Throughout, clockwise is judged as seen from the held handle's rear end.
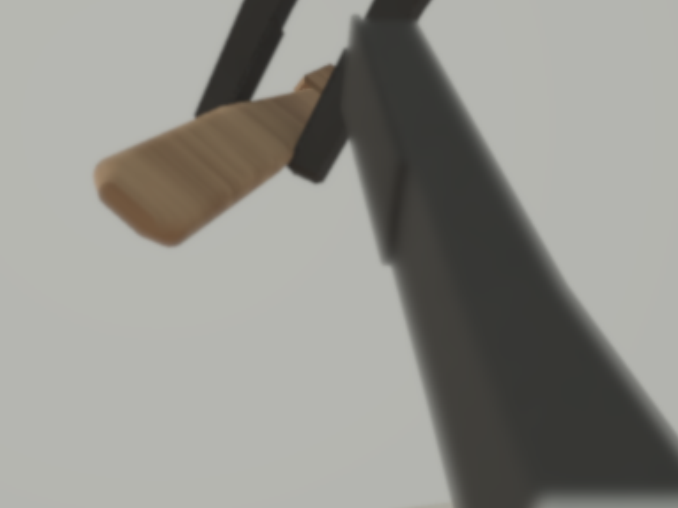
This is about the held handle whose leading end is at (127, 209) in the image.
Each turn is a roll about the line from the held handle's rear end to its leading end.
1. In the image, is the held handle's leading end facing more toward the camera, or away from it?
Toward
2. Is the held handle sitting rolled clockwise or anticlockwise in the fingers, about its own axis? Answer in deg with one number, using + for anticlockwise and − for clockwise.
15.5
